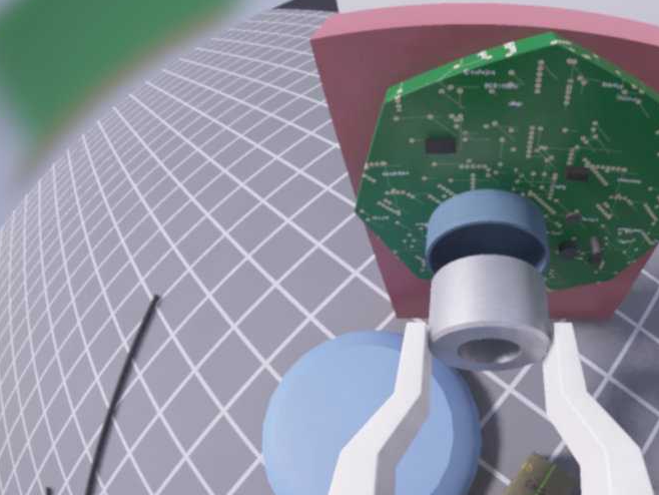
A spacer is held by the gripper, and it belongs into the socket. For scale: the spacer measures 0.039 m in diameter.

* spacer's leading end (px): (488, 288)
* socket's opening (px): (487, 261)
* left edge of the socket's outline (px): (429, 264)
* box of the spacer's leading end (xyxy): [431, 255, 545, 315]
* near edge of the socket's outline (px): (486, 223)
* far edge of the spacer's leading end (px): (489, 315)
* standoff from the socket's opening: 7.7 mm
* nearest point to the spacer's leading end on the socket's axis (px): (488, 280)
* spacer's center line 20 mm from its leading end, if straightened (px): (489, 342)
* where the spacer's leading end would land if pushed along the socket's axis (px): (488, 270)
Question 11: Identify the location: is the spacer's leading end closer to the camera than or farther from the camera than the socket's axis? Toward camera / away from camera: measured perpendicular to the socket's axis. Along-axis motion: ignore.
farther
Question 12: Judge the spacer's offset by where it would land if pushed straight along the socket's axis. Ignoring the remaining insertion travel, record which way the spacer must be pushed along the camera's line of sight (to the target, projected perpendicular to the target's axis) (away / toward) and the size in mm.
Toward, 5.0 mm
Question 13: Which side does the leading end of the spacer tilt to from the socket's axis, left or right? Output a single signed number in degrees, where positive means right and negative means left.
1
